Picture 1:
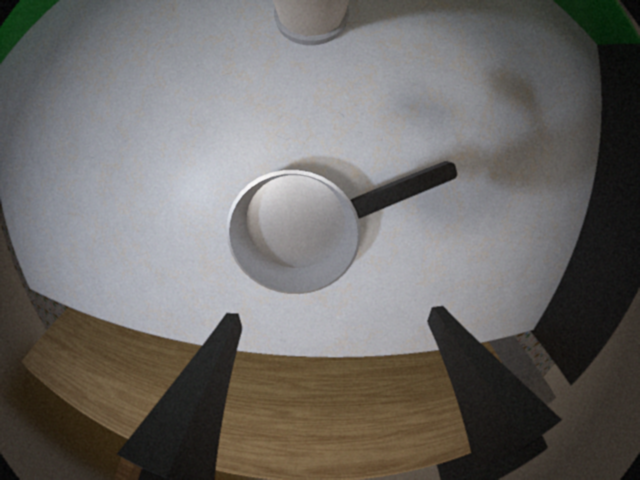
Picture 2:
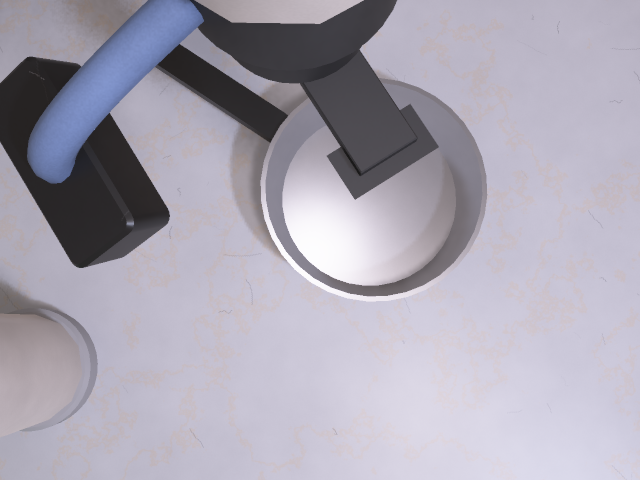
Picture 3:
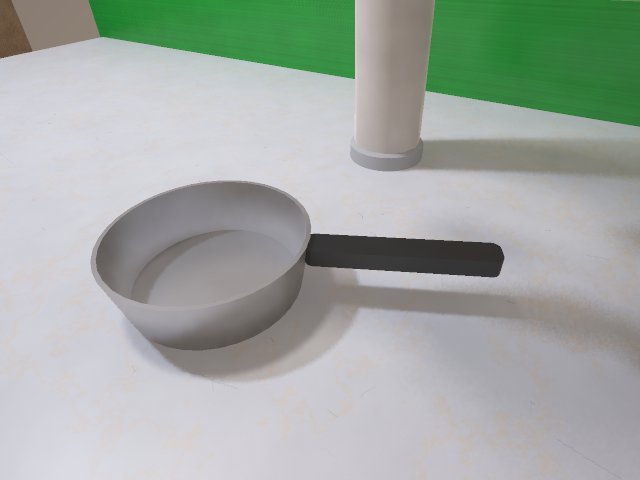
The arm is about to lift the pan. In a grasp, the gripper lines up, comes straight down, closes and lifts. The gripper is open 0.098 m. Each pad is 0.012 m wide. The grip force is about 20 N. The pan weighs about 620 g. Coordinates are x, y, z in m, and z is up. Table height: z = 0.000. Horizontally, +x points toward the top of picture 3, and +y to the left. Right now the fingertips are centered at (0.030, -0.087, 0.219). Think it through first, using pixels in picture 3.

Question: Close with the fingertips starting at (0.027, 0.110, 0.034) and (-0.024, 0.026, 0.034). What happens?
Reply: Open fingertips: (28, 249) and (105, 292)
Their height above the table: 0.034 m
Way in: a finger hits the pan at (101, 276).
Answer: A finger hits the pan on the way in.
